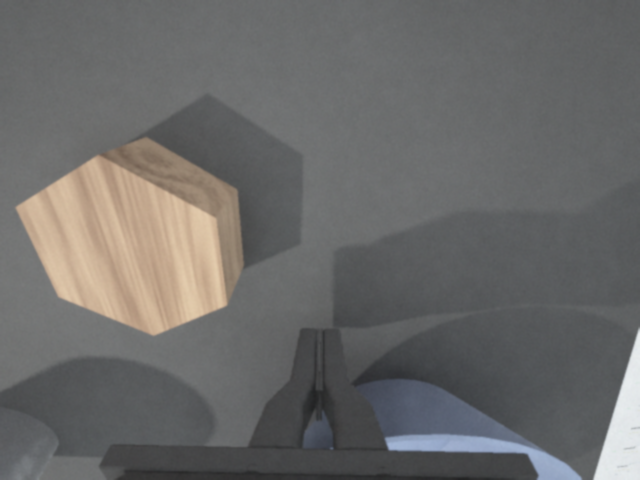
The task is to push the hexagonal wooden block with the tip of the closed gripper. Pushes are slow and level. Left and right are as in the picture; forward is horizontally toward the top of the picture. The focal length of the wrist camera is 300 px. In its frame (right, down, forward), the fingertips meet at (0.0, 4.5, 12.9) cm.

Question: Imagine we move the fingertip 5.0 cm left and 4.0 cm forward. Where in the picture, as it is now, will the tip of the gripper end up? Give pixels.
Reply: (184, 265)

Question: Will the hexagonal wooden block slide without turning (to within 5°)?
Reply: Yes

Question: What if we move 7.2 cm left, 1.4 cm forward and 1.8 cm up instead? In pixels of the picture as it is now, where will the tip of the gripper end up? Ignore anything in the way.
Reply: (117, 355)

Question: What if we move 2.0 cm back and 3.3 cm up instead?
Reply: (318, 453)

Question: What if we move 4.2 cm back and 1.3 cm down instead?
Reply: (319, 379)
